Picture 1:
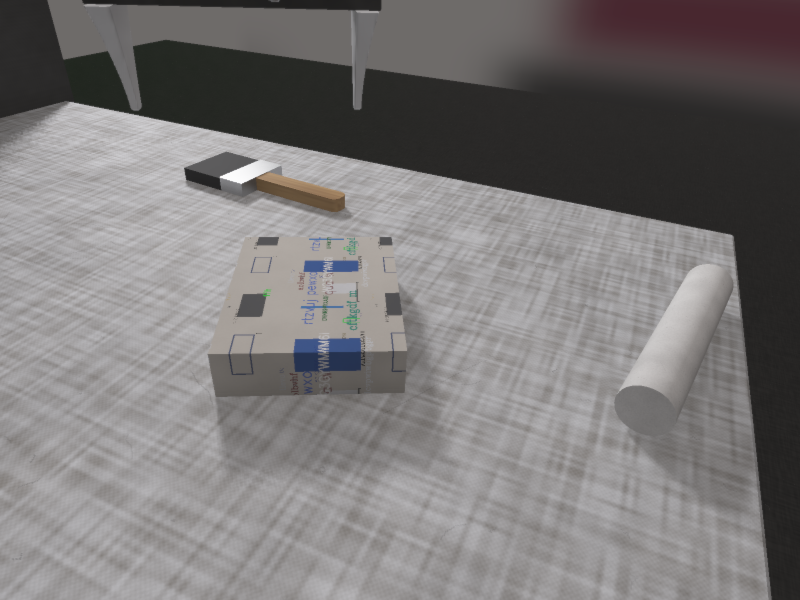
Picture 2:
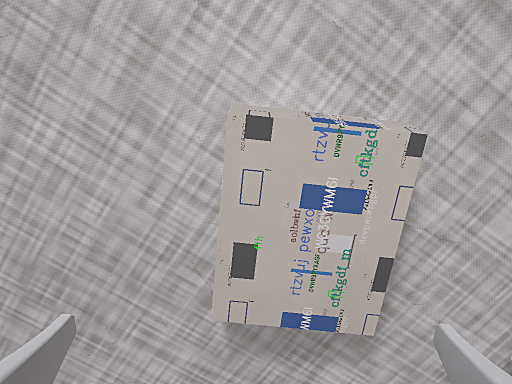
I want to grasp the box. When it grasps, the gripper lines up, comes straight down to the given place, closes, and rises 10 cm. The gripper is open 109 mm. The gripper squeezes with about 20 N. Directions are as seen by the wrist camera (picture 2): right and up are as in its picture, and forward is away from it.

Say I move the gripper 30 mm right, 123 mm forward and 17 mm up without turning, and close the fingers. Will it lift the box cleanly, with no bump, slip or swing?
Yes.

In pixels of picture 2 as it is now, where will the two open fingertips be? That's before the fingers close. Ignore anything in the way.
[214, 229] and [392, 234]

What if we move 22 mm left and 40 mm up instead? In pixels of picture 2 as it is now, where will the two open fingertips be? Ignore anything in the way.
[3, 190] and [362, 199]
